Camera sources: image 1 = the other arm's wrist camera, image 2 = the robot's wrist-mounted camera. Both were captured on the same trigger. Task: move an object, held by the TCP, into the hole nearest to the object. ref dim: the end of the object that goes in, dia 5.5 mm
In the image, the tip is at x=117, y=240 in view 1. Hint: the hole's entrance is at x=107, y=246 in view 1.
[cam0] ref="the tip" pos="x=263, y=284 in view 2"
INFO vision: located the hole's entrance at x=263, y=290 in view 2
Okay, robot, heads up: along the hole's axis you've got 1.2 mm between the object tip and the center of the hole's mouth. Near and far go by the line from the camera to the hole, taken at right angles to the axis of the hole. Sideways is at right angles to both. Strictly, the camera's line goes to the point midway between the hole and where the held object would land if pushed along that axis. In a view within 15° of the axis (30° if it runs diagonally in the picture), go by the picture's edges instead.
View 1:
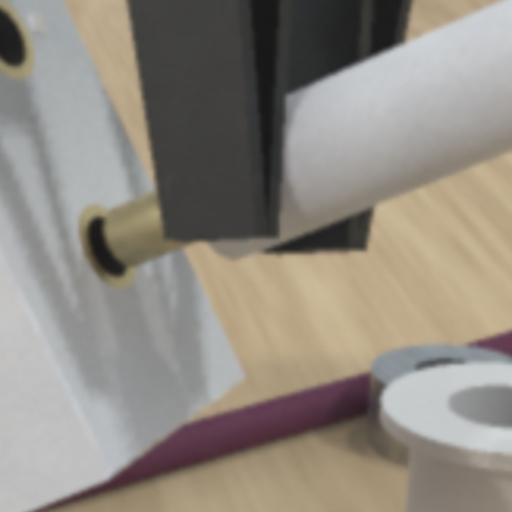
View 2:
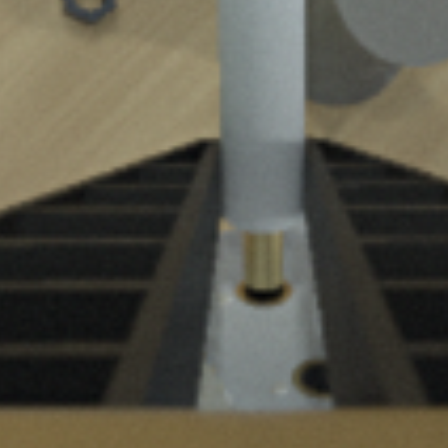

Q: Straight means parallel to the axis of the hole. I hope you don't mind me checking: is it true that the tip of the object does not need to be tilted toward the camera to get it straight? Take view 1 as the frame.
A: No
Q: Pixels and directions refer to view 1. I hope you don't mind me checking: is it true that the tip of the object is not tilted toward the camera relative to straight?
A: Yes
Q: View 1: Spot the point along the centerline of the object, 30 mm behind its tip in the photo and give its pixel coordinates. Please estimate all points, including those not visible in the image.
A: x=408, y=118
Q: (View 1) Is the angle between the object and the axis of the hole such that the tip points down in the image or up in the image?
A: Up
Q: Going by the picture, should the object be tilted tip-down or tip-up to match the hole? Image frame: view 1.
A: tip-down
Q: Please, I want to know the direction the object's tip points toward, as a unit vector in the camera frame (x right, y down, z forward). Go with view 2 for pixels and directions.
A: [0.02, 0.94, 0.34]
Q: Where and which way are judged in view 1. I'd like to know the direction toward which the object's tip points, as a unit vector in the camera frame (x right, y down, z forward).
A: [-0.77, 0.22, 0.60]
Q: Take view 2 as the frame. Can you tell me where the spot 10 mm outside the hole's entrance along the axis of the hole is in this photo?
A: x=262, y=228
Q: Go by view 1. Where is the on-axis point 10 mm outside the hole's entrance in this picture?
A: x=196, y=203
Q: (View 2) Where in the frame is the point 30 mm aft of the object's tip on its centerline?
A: x=261, y=82
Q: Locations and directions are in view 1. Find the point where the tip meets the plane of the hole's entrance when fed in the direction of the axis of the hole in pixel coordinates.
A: x=107, y=245
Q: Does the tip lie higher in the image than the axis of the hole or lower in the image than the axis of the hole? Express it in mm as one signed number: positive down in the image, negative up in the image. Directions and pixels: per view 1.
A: -0.1
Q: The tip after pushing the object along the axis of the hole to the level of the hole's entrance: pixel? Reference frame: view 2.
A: x=263, y=291
